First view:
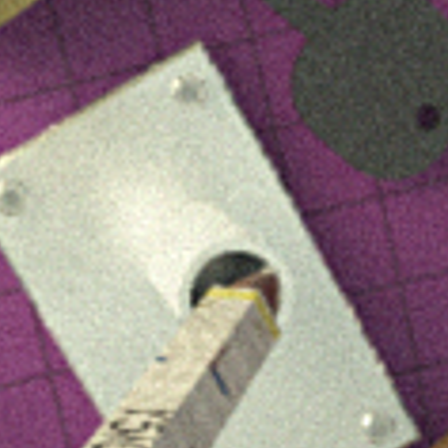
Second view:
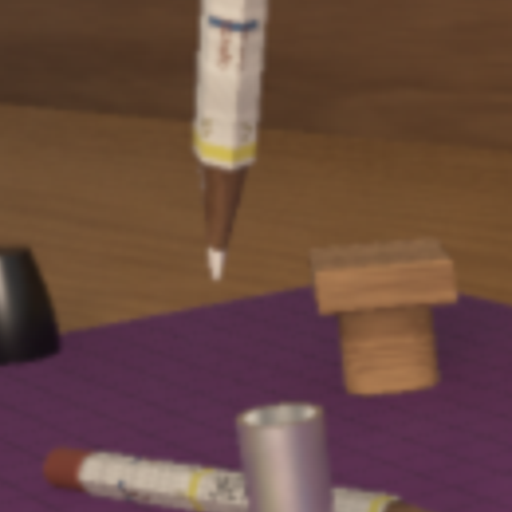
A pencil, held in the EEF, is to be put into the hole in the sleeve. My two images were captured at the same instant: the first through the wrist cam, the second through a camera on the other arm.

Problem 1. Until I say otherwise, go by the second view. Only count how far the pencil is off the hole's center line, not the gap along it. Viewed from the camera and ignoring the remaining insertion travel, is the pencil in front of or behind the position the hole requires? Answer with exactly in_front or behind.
in_front
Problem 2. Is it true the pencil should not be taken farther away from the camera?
No
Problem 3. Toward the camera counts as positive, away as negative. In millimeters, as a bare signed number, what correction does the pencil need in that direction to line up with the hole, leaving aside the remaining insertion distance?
-1.6
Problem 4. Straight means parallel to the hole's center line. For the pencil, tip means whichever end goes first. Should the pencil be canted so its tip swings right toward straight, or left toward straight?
Right
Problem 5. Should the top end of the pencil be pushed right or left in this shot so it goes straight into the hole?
Left.
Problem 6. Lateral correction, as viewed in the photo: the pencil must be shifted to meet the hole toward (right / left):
Right
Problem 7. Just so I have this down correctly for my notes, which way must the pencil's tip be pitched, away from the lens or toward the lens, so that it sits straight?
Toward
